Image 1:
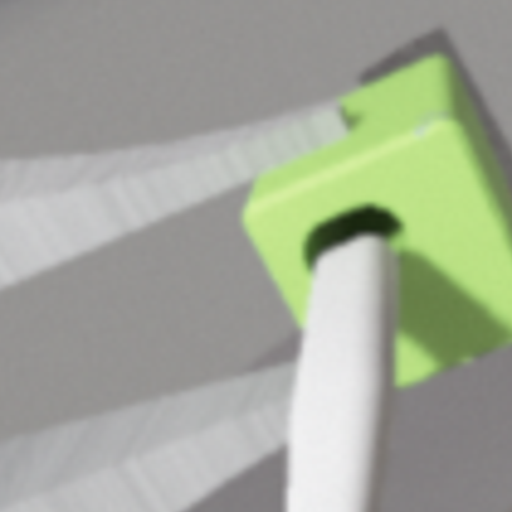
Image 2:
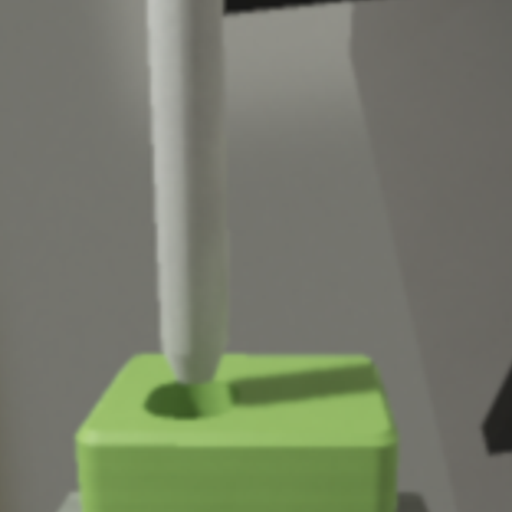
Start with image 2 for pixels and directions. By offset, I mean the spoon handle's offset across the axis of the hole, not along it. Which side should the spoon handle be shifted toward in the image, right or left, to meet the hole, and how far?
Left, 0.6 mm

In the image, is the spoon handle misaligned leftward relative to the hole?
No
